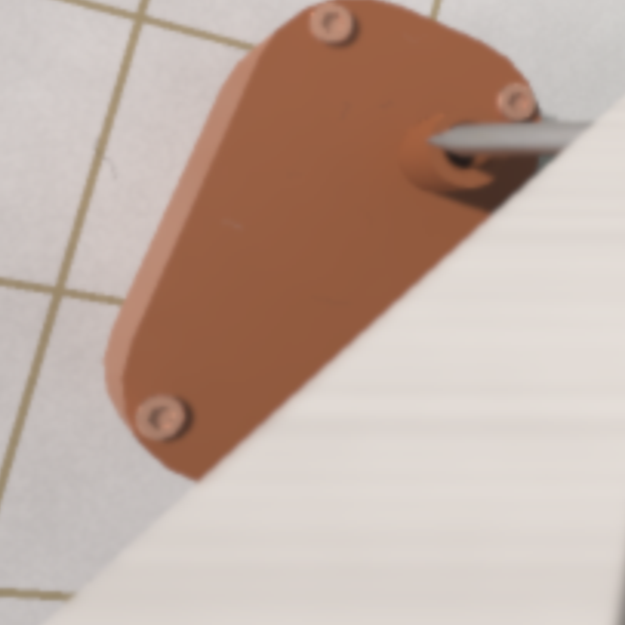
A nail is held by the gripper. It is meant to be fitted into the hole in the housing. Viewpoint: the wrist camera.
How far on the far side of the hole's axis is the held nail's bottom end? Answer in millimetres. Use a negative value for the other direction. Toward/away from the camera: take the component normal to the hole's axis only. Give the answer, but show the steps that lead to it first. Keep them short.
Tip at (428,140), hole at (469,147)
Gap along the axis ≈ 4.0 mm
Pushed straight in, it lands at (418,143)
Its miss has a component of 48.1 px closer to the camera
Scale that way ≈ 9.24 px/mm
Offset = 48.1 / 9.24 = 5.2 mm
Answer: -5.2
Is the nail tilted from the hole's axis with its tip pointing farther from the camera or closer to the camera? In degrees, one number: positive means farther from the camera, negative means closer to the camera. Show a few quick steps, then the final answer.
Tip at (428,140)
10 mm back along its center line: (501,139)
If it were straight, that would be at (455,133)
The difference has a component of 47.5 px farther from the camera
At about 9.87 px/mm, that's 47.5 / 9.87 = 4.8 mm
Its back end leans asin(4.8 / 10) = 29° that way, so its tip points closer to the camera
Answer: -29
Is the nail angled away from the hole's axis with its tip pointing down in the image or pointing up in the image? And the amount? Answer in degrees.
up, 10°
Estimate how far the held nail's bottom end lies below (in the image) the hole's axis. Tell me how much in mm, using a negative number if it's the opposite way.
-1.8
